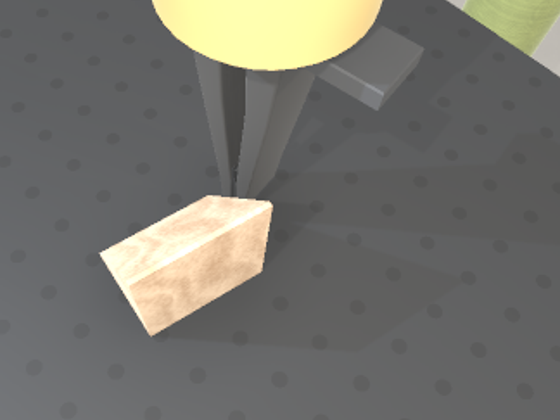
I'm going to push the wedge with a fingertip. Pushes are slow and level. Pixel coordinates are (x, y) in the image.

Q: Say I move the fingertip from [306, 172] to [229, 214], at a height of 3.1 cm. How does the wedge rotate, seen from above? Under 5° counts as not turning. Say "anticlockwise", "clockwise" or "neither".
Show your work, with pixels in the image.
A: In the image, it goes mostly left.
The center of mass is at [185, 256]. Projected to the push's height, it's at [183, 238].
The push's line passes through the center of mass.
Pushing left, through the center of mass, slides it with almost no turn.
Answer: neither
